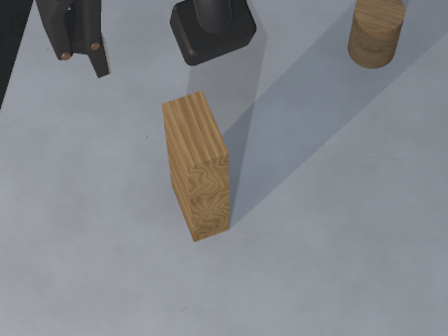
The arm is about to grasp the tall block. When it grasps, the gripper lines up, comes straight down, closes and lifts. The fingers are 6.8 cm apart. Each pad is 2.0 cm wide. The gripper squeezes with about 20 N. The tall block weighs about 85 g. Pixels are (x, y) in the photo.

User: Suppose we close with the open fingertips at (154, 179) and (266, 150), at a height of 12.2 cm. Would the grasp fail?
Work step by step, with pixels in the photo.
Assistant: Way in: clear.
Between the pads: nothing. They close 0.3 cm short of it.
Answer: Yes
